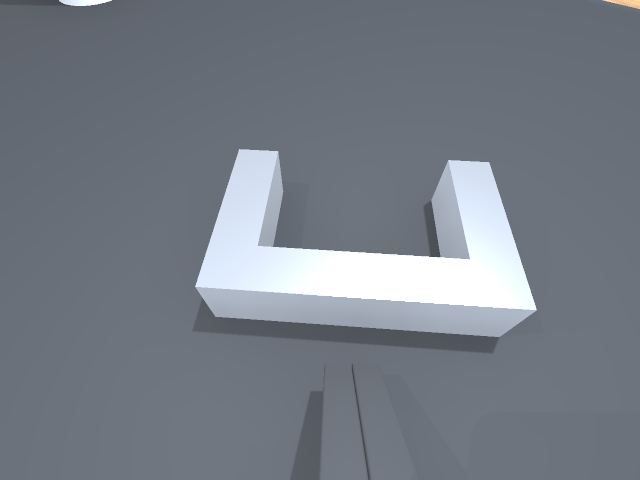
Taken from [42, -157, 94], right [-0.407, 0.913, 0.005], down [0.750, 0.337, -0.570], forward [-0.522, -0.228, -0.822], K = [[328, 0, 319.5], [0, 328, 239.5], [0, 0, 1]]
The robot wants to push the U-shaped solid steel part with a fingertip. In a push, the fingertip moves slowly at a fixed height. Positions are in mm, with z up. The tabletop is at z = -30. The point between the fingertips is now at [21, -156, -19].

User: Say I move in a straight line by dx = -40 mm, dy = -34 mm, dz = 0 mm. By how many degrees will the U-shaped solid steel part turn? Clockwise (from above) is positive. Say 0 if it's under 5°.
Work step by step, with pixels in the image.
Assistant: The push goes from [350, 394] to [306, 258].
In the image, it goes mostly up.
The center of mass is at [358, 254].
The push's line passes left of the center of mass.
Pushing up, left of the center of mass, turns it clockwise.
Answer: 20

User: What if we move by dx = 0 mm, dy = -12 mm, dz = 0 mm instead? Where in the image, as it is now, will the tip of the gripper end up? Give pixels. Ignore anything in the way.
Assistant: [314, 377]

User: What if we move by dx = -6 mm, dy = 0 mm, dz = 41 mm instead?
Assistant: [374, 336]
